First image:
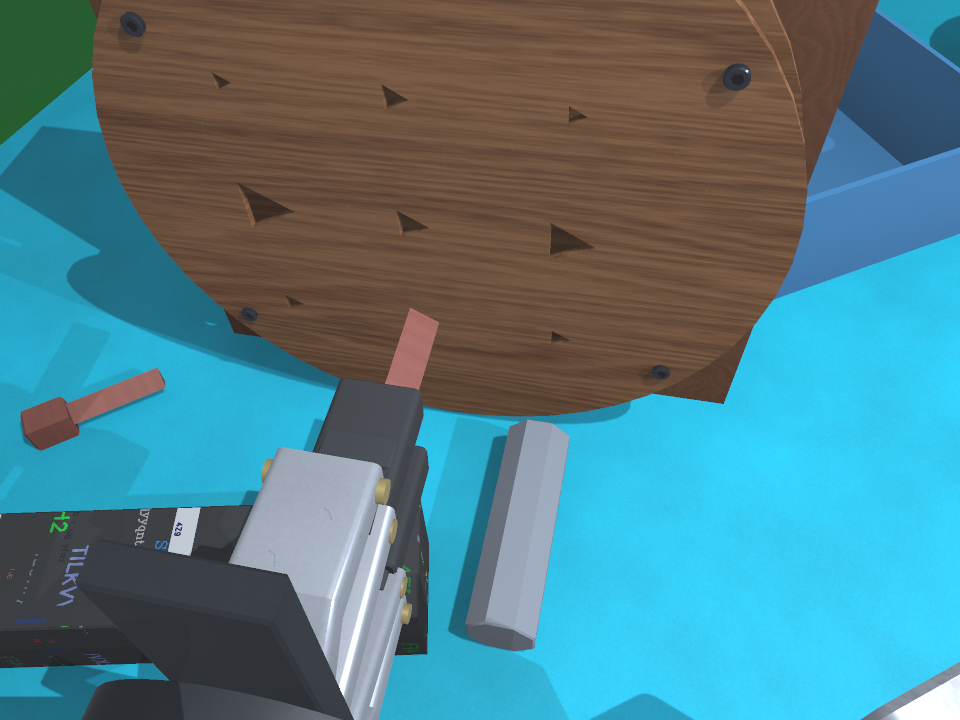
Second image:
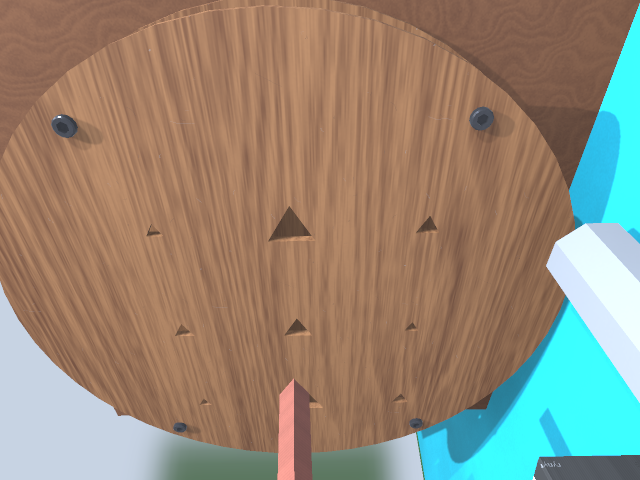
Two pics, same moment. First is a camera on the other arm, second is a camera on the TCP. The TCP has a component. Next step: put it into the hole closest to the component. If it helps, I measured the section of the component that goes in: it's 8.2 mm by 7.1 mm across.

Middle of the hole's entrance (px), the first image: (408, 225)
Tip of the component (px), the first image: (420, 318)
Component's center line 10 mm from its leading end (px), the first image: (410, 351)
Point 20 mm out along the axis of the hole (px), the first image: (389, 279)
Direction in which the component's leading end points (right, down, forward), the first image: [0.21, -0.81, 0.55]
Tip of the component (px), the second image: (294, 388)
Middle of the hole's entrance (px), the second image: (297, 330)
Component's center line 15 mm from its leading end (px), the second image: (294, 441)
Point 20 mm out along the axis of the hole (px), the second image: (295, 378)
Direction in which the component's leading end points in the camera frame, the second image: [-0.05, -0.59, 0.80]
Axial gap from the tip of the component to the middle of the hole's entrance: 31 mm
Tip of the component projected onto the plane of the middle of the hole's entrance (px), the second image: (297, 307)
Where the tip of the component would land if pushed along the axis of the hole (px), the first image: (448, 232)
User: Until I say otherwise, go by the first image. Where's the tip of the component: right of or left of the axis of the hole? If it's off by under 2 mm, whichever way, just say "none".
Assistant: Right
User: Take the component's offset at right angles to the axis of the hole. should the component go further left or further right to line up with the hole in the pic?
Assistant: further left
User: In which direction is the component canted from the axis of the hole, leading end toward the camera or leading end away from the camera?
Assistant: Toward
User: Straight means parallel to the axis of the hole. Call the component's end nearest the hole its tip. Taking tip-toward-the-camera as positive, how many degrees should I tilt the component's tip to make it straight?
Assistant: -2.6 degrees
